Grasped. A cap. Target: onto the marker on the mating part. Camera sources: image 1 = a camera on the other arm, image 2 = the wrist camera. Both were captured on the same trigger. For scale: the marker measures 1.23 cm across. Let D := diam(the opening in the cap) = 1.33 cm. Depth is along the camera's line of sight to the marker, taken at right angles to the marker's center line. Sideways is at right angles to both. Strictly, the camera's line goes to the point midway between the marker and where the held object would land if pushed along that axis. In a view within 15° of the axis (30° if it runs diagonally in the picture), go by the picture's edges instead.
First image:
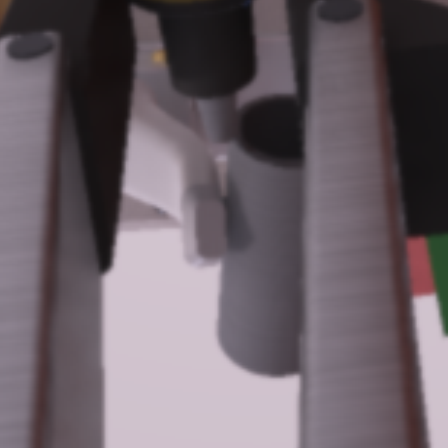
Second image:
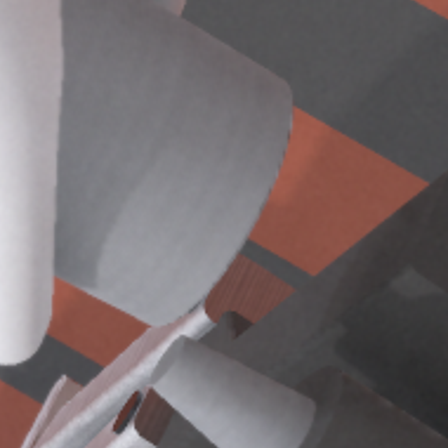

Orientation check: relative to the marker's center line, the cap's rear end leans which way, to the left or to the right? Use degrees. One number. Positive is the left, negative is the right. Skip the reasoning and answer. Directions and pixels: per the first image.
9
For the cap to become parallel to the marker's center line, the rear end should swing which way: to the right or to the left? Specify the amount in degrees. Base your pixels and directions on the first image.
9° right
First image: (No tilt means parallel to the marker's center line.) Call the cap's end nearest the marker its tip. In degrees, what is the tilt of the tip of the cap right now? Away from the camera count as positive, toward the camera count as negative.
-2°
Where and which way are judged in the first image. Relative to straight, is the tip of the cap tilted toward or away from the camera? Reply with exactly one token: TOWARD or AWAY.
TOWARD
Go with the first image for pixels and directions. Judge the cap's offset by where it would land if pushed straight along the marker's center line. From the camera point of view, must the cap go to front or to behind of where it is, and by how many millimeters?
To front, 3.1 mm
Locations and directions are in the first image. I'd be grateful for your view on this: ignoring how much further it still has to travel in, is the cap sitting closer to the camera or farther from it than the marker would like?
farther
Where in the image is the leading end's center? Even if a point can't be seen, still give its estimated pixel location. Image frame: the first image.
(289, 127)
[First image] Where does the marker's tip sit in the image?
(222, 135)
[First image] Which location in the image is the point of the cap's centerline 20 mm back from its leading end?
(280, 250)
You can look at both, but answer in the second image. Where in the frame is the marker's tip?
(166, 360)
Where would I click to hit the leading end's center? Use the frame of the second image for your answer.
(216, 206)
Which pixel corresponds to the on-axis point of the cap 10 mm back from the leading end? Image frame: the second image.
(73, 127)
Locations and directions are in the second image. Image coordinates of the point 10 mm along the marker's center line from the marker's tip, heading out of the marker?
(31, 267)
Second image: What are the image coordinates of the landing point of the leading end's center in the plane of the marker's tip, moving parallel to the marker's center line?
(247, 230)
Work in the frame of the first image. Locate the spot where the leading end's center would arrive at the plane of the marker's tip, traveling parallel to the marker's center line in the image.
(288, 111)
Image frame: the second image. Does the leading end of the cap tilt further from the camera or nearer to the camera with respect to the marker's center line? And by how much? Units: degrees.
7° further
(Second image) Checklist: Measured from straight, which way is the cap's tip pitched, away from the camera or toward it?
The tip is pitched 7° away from the camera.
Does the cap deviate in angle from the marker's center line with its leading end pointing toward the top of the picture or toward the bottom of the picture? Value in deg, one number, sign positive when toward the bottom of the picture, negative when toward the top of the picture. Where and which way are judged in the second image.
-7
